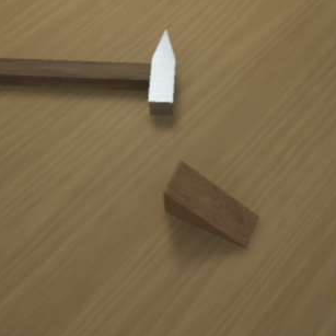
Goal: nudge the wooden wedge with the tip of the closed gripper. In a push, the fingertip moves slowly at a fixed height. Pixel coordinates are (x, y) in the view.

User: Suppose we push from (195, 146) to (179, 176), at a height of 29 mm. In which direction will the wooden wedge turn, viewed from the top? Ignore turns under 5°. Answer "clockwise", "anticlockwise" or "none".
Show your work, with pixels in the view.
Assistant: In the view, it goes mostly down.
The center of mass is at (201, 203). Projected to the push's height, it's at (202, 197).
The push's line passes left of the center of mass.
Pushing down, left of the center of mass, turns it counterclockwise.
Answer: anticlockwise
